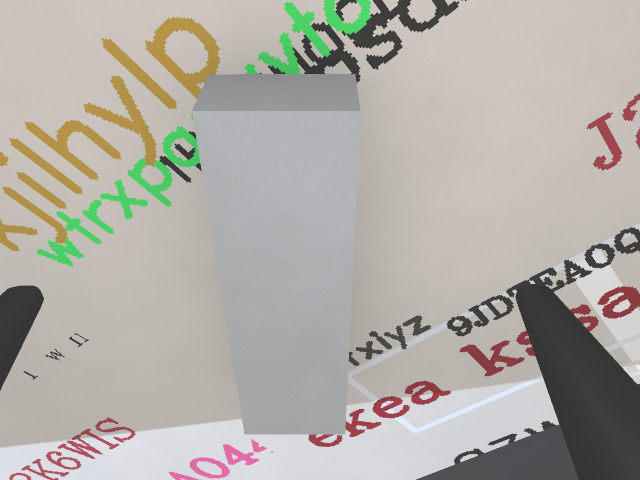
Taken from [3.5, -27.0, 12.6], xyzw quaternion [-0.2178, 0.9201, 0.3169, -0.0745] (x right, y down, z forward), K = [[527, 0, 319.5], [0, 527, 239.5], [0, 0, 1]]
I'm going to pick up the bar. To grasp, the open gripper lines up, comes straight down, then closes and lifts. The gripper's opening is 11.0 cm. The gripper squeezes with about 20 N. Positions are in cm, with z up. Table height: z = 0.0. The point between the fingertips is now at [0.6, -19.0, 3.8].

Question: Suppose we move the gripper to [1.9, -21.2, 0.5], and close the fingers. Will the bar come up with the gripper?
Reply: Yes.
